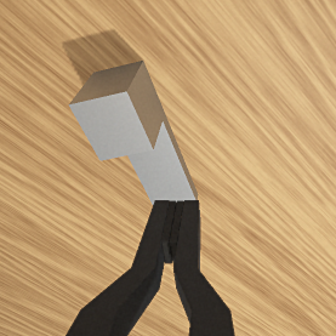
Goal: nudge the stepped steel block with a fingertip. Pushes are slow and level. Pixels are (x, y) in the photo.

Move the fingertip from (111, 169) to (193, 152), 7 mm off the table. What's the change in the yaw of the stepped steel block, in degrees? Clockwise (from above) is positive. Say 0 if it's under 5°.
-48
